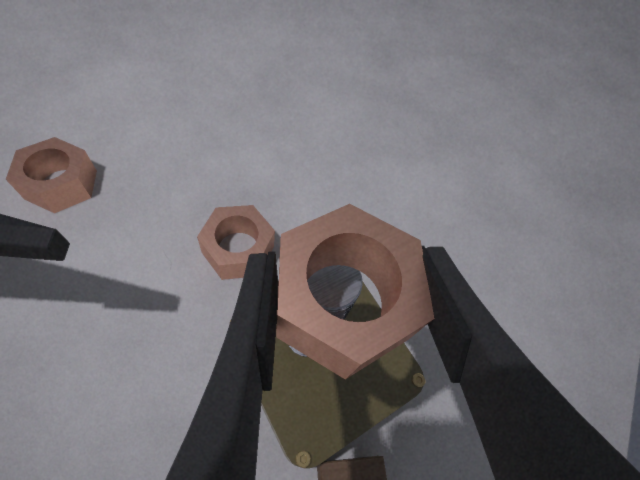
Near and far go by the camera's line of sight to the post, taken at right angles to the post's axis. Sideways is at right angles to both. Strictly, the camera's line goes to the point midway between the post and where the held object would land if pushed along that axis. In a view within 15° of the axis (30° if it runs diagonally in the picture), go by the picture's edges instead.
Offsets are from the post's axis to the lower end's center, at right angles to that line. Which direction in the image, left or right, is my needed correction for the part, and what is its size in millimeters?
Left, 6.4 mm

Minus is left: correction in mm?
-6.4 mm

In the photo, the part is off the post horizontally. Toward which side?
The right side

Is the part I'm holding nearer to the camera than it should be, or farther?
It's nearer than it should be.

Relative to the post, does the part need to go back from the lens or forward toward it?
Back from the lens, 12.0 mm.

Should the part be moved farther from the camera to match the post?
Yes
